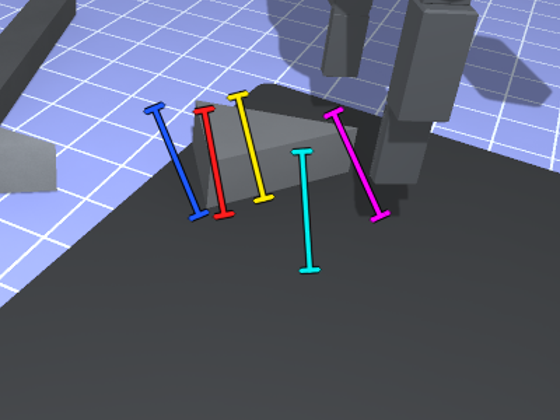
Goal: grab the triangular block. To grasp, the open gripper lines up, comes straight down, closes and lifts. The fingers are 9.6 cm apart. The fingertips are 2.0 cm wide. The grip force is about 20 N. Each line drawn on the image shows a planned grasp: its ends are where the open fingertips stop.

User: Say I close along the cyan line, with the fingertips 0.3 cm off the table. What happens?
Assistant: It's held firmly, and lifts cleanly.
